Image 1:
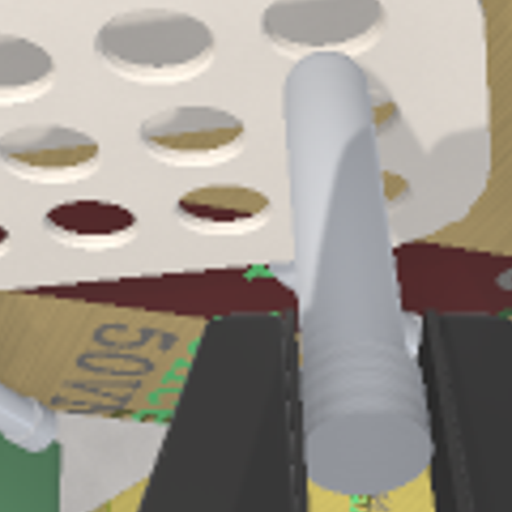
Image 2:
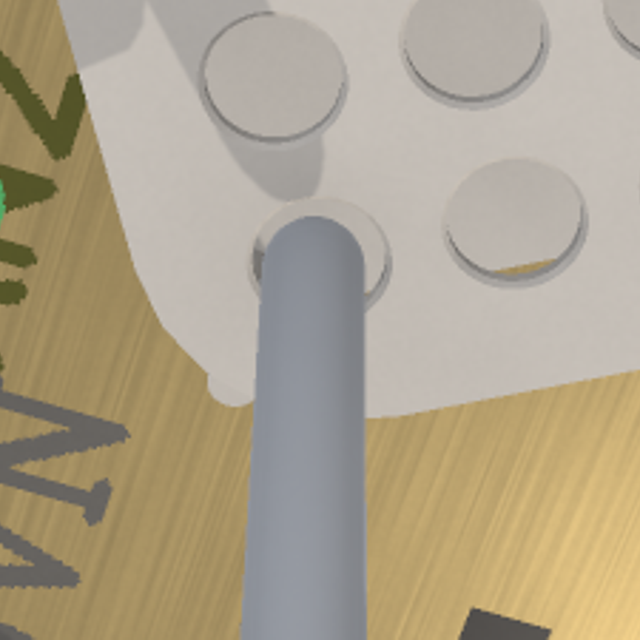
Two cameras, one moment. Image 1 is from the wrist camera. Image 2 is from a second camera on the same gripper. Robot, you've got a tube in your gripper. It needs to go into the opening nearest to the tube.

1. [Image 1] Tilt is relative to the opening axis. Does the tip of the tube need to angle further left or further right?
Further right
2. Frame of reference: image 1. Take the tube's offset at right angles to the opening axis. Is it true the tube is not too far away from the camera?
No
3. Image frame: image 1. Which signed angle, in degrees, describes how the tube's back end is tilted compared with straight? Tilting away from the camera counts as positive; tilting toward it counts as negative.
-19°
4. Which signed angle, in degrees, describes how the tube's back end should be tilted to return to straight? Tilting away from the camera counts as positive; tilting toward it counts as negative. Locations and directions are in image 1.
+19°
